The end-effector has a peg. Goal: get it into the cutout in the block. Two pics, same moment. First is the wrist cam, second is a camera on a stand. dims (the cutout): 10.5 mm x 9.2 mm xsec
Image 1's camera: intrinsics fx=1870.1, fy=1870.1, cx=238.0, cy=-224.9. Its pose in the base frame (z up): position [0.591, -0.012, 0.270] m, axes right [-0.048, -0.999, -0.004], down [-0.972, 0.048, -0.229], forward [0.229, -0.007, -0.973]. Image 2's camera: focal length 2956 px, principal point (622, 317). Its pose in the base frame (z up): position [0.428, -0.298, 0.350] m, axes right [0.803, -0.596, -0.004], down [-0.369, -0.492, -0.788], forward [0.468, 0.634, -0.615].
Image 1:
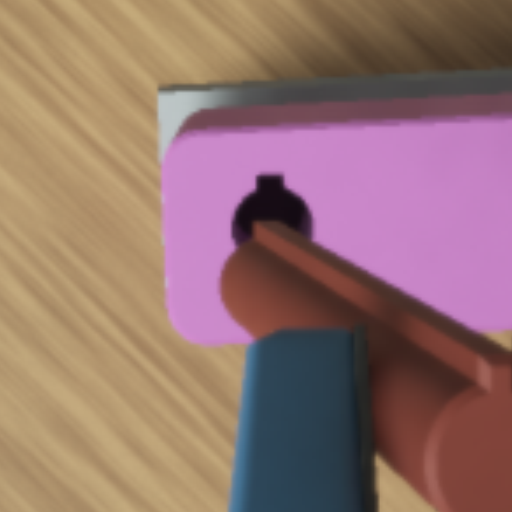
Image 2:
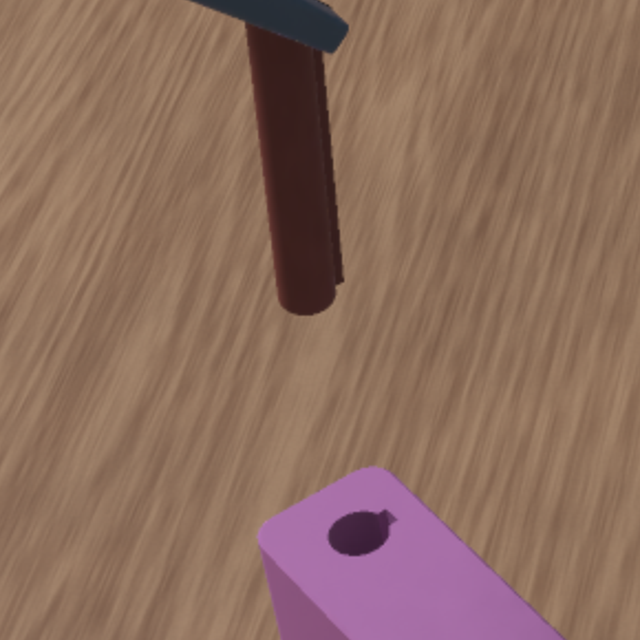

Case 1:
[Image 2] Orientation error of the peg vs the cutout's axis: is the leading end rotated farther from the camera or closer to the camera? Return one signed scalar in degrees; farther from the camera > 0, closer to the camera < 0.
+9
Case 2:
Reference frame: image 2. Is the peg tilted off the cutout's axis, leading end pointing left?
Yes
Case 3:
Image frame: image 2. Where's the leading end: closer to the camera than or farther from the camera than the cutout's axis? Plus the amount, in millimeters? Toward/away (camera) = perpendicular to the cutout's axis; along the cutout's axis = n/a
Farther, 1.5 mm
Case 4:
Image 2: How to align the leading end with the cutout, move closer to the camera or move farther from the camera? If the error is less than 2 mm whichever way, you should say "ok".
ok
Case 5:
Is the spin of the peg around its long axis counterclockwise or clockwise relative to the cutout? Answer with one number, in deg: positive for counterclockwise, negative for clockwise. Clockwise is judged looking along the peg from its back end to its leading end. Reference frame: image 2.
-3
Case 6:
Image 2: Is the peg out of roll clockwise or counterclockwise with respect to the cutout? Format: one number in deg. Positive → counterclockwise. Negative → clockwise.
-3
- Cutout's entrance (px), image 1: (272, 228)
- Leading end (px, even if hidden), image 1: (264, 283)
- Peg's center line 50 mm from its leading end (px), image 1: (413, 395)
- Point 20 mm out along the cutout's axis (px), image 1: (276, 249)
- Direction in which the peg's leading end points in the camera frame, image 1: [-0.17, 0.13, 0.98]
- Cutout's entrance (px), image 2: (358, 533)
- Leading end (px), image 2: (307, 295)
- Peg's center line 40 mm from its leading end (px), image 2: (284, 89)
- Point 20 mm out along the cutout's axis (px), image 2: (339, 435)
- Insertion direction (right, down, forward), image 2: [0.08, 0.75, 0.66]
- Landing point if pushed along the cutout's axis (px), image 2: (353, 527)
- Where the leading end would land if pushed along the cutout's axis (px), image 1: (258, 227)
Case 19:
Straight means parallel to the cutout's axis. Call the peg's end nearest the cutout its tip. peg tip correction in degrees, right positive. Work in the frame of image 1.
10
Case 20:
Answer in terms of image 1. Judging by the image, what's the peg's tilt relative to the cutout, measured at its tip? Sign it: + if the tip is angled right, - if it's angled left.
-10°
